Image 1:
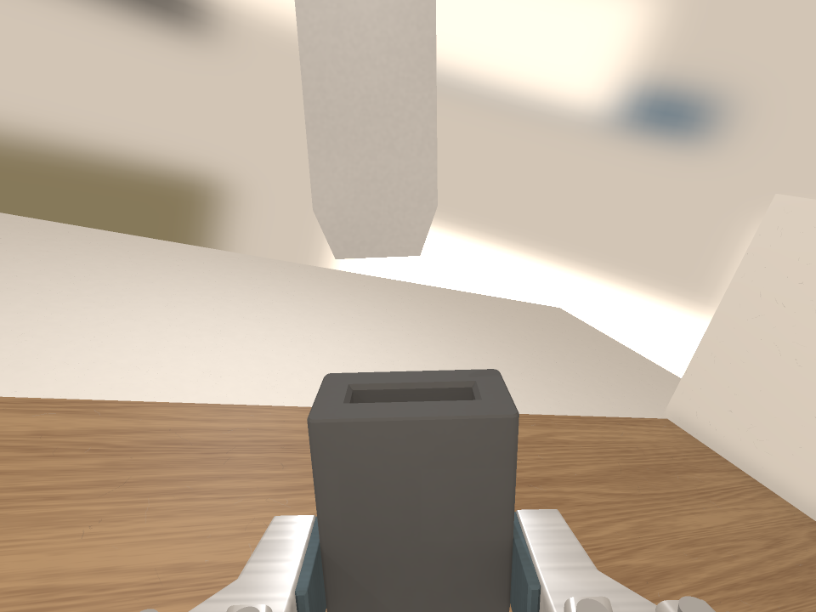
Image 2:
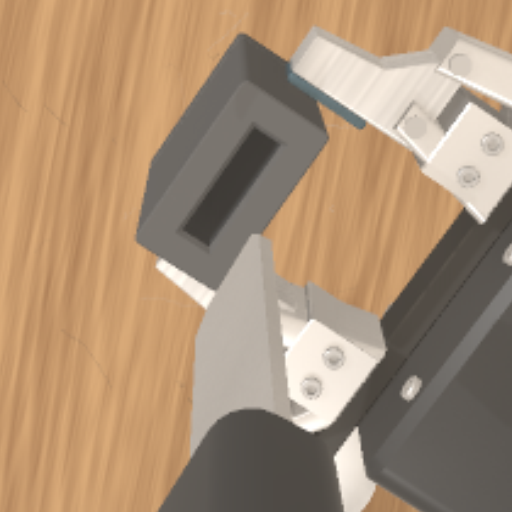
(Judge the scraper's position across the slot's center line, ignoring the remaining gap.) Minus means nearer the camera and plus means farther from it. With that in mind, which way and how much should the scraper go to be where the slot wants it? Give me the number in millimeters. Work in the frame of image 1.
+3.3 mm

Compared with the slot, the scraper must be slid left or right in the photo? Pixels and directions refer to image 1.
Right

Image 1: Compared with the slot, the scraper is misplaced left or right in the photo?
Left
